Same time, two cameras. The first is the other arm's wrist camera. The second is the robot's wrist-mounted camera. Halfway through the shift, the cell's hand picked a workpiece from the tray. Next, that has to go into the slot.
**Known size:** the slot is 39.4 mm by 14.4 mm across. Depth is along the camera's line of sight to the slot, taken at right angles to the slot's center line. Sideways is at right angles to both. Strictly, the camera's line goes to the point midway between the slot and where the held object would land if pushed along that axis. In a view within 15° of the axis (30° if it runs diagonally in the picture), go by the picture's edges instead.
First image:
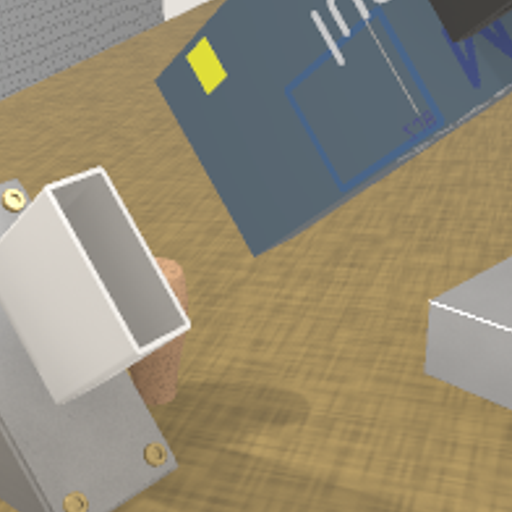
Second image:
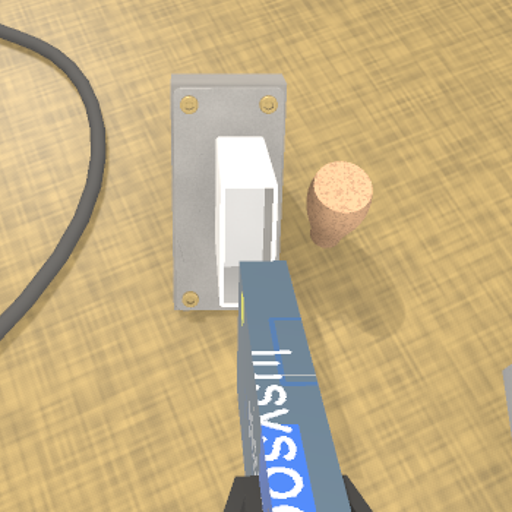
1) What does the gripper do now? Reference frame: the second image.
It's lined up and straight, so guide it straight in.
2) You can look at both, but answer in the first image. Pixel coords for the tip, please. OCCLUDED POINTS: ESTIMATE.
(224, 161)
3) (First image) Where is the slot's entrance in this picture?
(119, 258)
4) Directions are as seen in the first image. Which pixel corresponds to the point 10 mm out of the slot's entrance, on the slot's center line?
(141, 240)
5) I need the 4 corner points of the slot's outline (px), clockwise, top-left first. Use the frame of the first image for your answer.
(50, 189), (100, 172), (186, 324), (139, 348)
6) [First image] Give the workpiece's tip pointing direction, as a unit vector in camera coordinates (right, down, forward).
[-0.51, 0.30, 0.81]
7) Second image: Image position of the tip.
(260, 325)
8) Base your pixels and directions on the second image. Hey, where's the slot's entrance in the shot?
(247, 247)
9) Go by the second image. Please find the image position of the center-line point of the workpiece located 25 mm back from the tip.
(271, 391)
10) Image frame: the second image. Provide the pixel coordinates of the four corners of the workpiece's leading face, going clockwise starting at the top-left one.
(239, 260), (286, 260), (280, 385), (236, 385)
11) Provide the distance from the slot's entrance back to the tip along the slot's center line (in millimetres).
43 mm
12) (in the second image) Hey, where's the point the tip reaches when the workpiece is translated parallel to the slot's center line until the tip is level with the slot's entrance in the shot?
(247, 244)
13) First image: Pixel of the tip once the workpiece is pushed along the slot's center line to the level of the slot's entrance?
(116, 254)
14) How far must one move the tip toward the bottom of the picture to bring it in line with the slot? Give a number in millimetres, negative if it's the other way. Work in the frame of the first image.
1
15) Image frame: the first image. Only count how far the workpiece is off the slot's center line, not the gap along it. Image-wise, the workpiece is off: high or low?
High
